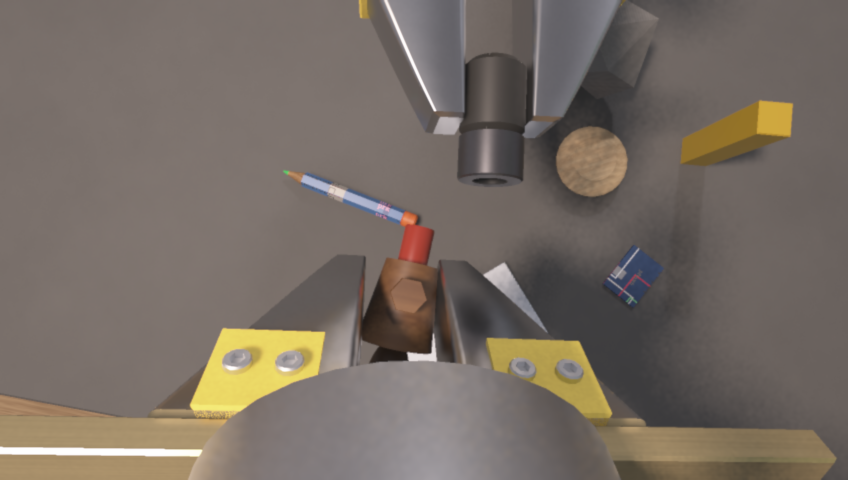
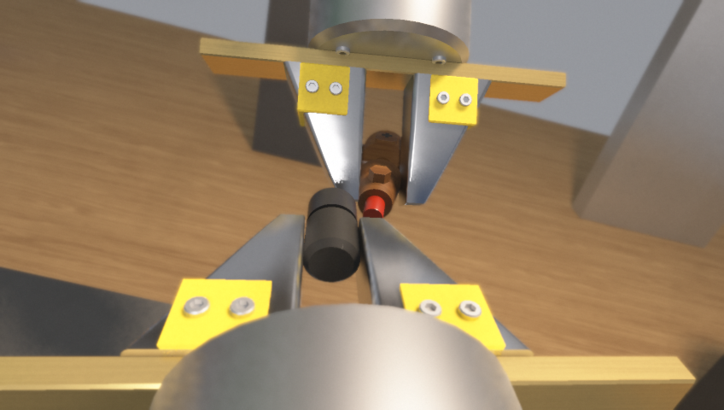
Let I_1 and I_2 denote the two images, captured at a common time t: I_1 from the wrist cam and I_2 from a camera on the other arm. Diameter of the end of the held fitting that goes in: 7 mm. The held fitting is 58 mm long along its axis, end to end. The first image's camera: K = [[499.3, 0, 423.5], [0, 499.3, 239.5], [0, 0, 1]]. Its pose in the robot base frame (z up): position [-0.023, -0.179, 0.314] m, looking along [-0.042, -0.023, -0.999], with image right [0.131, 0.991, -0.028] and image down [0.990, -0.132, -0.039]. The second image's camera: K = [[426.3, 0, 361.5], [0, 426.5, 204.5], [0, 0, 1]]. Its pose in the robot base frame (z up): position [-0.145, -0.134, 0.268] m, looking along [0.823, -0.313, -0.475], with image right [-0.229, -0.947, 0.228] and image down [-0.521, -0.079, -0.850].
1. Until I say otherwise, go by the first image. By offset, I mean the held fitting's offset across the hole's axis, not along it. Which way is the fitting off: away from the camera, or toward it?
away
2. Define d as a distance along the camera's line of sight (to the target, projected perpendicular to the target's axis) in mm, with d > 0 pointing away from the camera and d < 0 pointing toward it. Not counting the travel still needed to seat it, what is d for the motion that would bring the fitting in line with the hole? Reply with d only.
-6.9
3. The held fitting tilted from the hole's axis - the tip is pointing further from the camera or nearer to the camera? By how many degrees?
Further, 1°
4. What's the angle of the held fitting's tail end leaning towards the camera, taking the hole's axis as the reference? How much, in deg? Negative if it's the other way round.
1
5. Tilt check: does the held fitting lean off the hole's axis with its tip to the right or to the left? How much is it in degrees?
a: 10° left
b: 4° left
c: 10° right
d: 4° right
c
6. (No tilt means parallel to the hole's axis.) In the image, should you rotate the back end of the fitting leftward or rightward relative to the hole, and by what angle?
Rightward, 10°
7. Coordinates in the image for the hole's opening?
(489,181)
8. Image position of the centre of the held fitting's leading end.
(420,227)
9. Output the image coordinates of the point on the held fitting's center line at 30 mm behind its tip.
(391,355)
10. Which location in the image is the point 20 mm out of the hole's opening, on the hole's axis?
(486,272)
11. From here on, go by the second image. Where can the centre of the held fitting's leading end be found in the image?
(372,217)
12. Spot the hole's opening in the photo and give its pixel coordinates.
(332,207)
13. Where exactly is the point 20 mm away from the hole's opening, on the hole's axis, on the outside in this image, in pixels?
(332,176)
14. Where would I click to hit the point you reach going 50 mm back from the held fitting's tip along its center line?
(384,156)
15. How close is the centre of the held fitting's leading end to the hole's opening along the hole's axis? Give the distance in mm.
10.2 mm
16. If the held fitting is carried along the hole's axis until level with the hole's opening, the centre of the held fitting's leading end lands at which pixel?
(374,235)
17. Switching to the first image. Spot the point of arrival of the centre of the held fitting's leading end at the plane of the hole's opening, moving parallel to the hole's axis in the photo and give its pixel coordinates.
(422,184)
